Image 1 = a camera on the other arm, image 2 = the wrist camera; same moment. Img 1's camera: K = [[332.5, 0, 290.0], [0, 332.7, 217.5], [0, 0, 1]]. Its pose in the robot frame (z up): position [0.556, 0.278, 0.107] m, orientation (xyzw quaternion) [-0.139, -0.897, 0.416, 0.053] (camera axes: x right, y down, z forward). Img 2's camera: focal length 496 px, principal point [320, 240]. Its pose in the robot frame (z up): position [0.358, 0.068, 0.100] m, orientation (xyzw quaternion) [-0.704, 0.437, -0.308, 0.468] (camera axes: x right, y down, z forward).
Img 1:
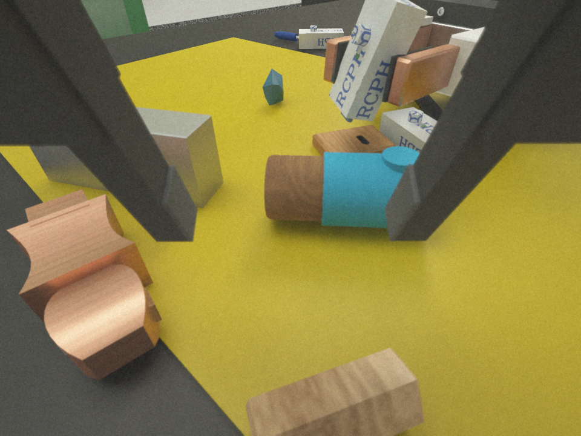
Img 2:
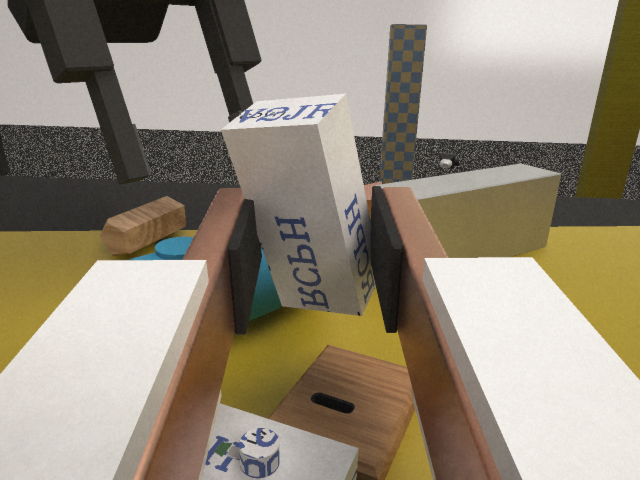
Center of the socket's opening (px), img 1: [362, 139]
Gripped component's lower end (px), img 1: [345, 117]
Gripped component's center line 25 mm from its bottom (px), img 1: [365, 73]
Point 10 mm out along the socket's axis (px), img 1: [364, 124]
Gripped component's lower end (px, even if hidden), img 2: [335, 305]
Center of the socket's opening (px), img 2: [332, 402]
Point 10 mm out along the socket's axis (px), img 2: [333, 372]
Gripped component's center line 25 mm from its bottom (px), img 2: [316, 234]
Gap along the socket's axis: 19.9 mm
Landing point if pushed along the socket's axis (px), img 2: [333, 362]
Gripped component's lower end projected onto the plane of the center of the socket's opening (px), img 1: [343, 149]
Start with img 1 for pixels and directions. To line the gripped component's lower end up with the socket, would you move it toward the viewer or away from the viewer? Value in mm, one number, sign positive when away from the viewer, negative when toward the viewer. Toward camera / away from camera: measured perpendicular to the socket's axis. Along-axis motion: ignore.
14.0
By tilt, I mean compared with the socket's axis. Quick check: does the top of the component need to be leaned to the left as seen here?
Yes.
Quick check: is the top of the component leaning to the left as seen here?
No.
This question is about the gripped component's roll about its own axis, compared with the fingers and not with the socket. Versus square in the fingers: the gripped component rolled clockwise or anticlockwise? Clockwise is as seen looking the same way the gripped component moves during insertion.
Clockwise
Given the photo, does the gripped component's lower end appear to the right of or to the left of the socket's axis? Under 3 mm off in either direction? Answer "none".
Left
